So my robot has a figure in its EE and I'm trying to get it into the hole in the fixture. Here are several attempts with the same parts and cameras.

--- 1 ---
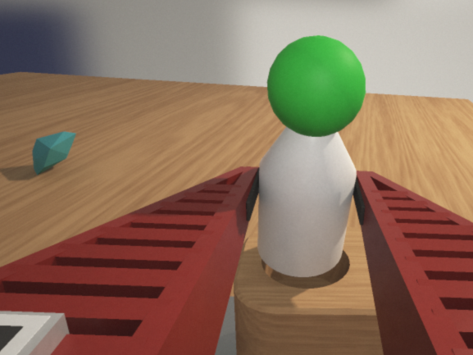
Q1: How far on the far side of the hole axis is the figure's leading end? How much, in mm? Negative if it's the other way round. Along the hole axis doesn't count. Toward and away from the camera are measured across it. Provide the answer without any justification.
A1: -0.1

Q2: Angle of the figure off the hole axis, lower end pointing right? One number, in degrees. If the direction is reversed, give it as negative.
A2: -3

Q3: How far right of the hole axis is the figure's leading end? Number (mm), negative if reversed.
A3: -1.9

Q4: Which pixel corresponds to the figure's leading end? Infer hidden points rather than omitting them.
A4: [299, 246]

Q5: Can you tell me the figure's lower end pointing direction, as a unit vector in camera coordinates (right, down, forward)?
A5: [-0.09, 0.85, 0.53]

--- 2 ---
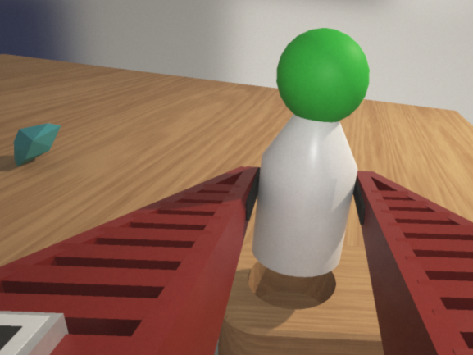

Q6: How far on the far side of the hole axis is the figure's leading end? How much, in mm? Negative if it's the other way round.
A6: -2.9

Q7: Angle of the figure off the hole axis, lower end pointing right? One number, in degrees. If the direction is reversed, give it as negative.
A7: -2

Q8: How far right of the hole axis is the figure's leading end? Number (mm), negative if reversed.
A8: 0.2

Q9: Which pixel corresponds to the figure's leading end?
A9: [295, 252]

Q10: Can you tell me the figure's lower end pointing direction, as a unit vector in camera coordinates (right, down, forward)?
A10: [-0.14, 0.94, 0.32]
